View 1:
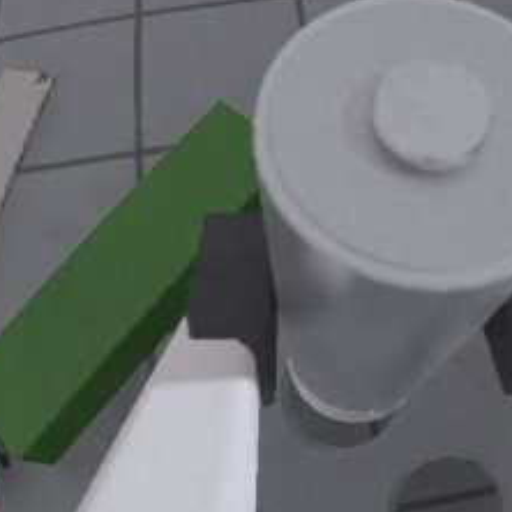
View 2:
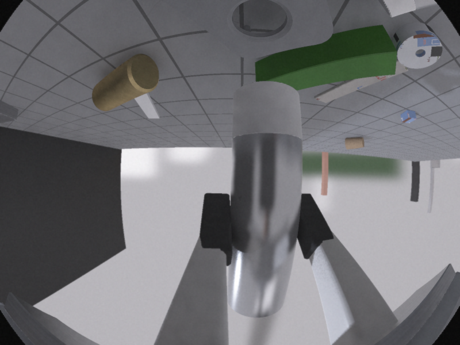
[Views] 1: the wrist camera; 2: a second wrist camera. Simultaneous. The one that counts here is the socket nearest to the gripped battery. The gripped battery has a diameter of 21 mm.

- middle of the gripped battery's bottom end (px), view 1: (355, 357)
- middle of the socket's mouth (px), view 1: (344, 392)
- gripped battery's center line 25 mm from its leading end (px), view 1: (368, 316)
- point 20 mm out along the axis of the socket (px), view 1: (349, 377)
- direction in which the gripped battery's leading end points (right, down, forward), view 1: [-0.03, 0.41, 0.91]
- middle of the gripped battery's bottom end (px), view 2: (266, 96)
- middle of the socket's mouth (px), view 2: (260, 22)
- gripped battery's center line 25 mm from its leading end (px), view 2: (266, 176)
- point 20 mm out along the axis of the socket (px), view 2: (263, 54)
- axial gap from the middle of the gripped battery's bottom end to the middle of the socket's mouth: 37.9 mm
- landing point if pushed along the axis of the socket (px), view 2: (260, 22)
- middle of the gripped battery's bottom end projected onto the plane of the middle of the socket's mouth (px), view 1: (344, 391)
